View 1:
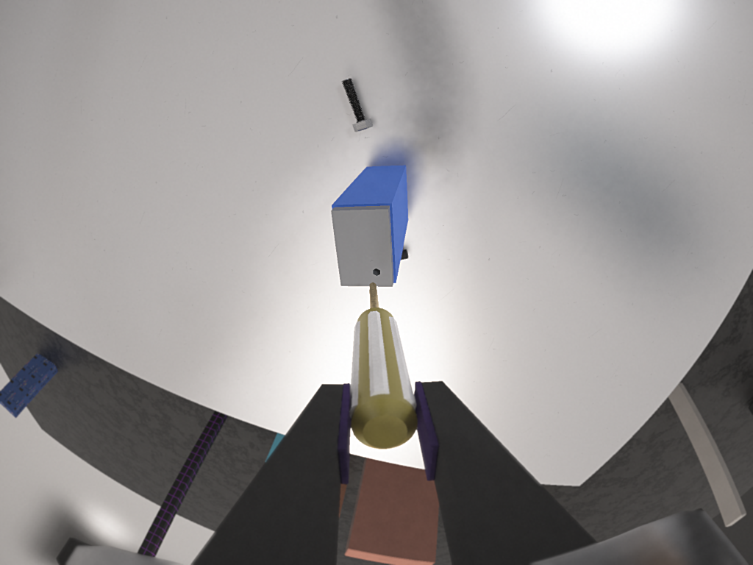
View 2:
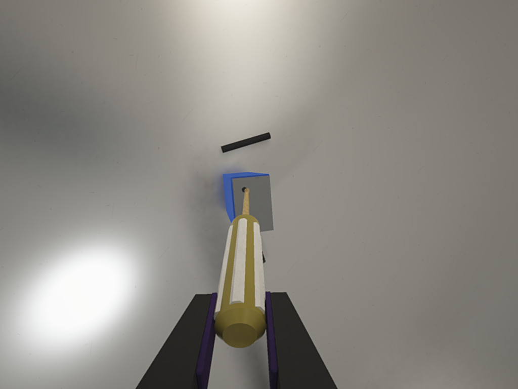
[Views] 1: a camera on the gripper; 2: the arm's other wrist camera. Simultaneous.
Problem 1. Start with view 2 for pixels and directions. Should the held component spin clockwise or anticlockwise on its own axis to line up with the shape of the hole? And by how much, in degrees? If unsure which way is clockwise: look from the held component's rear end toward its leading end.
Unclear from this view: somewhere between 2 degrees clockwise and 36 degrees anticlockwise. I'd look again from closer, or from another side.
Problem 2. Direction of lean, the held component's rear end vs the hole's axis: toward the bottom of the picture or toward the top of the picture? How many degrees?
15 degrees down
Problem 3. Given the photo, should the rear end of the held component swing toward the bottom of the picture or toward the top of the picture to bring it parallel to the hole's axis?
Up
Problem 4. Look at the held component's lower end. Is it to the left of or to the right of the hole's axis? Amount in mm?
0.0 mm
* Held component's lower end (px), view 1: (372, 285)
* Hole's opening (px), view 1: (376, 272)
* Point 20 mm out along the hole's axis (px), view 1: (371, 287)
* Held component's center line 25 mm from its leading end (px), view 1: (373, 298)
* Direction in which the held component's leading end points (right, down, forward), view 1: [-0.03, -0.27, 0.96]
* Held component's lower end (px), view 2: (247, 190)
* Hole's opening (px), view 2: (244, 189)
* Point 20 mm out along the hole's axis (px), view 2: (247, 191)
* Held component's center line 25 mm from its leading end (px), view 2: (246, 201)
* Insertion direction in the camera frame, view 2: [-0.21, -0.10, 0.97]
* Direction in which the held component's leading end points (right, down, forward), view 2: [-0.03, -0.35, 0.94]
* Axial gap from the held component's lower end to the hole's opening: 15.6 mm
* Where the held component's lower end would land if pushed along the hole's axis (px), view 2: (244, 188)
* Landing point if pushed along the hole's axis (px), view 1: (376, 273)
